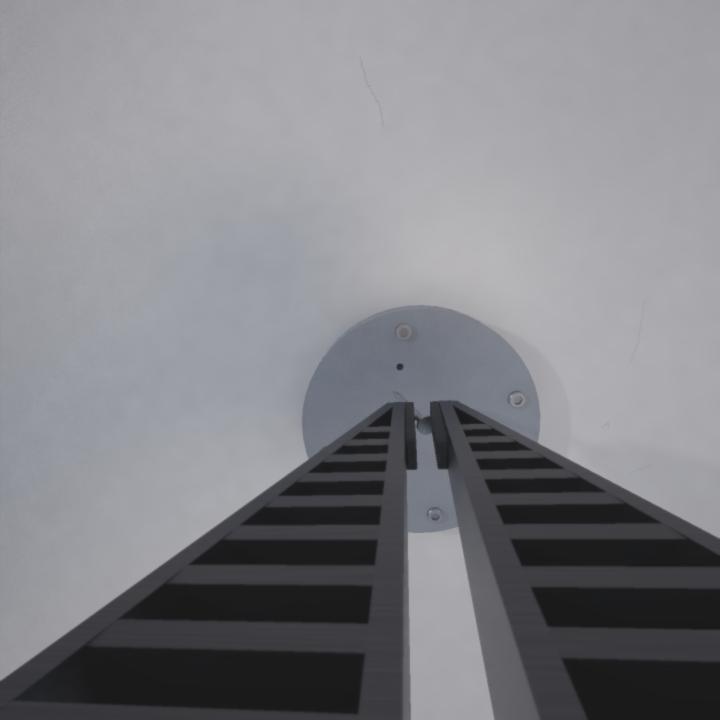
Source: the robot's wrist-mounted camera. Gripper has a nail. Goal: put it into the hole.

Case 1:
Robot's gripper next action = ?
Swing the nail's tail end 16° to the left, pivoting on its tip. Move the nail 3.2 mm to the right and 2.9 mm toward the top of the picture. Then push it straight in.
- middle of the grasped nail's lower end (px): (393, 391)
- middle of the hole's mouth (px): (400, 366)
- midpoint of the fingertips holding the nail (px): (422, 413)
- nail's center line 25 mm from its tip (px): (421, 419)
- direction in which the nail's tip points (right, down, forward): [-0.23, -0.24, 0.94]
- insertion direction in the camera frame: [0.04, -0.22, 0.98]
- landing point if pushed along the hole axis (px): (391, 374)
